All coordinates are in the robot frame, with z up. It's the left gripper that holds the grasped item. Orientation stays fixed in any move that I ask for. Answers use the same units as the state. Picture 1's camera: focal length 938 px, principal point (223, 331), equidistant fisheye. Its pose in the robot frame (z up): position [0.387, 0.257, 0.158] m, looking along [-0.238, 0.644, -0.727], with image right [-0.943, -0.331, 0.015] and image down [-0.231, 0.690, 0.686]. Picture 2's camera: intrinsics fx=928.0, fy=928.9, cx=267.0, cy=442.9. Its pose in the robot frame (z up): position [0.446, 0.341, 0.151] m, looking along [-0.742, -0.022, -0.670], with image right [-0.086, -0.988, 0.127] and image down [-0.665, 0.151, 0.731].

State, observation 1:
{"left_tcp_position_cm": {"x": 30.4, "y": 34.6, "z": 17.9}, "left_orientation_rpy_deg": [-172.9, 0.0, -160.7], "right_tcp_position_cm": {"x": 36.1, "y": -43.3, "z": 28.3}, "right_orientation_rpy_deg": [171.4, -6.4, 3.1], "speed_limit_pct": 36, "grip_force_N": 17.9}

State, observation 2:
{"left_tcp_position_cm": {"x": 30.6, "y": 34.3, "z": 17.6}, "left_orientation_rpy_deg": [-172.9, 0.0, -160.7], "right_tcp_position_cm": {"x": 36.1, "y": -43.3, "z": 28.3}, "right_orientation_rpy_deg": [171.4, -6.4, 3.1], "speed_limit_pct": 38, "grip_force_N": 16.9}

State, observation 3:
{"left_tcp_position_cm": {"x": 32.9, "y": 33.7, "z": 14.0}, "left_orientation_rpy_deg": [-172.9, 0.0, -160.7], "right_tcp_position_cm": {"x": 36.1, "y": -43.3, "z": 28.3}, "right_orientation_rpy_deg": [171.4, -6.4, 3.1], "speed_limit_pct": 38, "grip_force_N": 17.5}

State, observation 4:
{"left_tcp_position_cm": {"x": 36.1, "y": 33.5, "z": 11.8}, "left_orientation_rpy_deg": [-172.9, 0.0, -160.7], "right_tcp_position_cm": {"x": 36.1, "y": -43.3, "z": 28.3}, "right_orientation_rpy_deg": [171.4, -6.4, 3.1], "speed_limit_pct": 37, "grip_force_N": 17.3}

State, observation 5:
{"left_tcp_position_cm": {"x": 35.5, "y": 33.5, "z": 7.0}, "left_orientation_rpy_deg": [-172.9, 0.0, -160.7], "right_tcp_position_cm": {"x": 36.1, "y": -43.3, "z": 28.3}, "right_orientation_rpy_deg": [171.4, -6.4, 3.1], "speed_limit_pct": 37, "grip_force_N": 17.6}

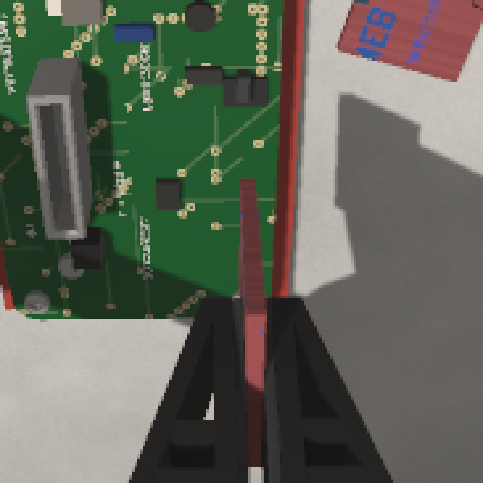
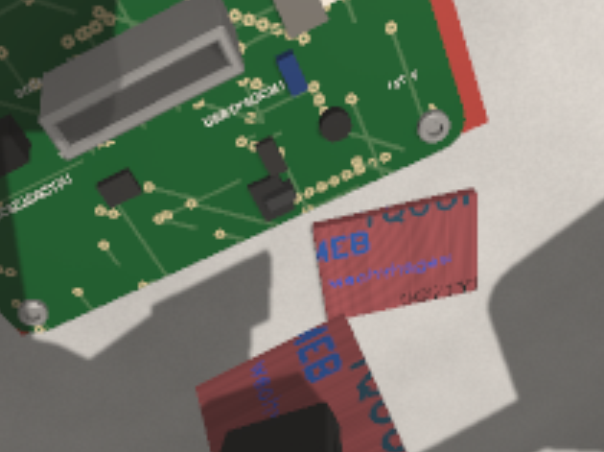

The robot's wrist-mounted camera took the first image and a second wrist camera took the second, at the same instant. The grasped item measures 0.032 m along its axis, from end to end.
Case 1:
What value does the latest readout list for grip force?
17.6 N
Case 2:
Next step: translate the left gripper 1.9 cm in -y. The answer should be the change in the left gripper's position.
{"x": 0.0, "y": -1.9, "z": 0.0}
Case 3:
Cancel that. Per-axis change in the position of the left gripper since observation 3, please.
{"x": 2.6, "y": -0.2, "z": -7.0}
